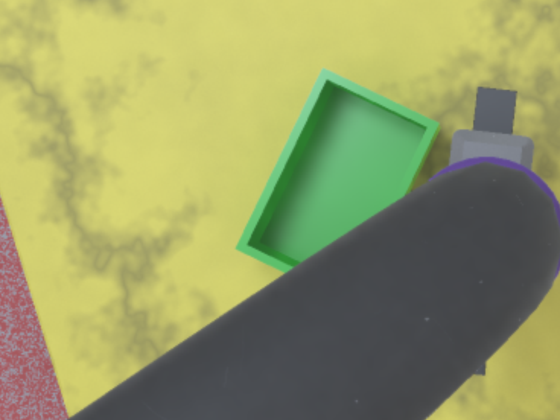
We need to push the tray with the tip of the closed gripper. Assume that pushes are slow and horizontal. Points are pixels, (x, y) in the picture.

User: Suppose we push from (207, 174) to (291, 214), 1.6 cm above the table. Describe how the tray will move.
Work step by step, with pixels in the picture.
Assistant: In the picture, it goes mostly right.
The center of mass is at (342, 186).
The push's line passes below the center of mass.
Pushing right, below the center of mass, turns it counterclockwise.
Answer: It slides, and turns counterclockwise by about 15° (seen from above).
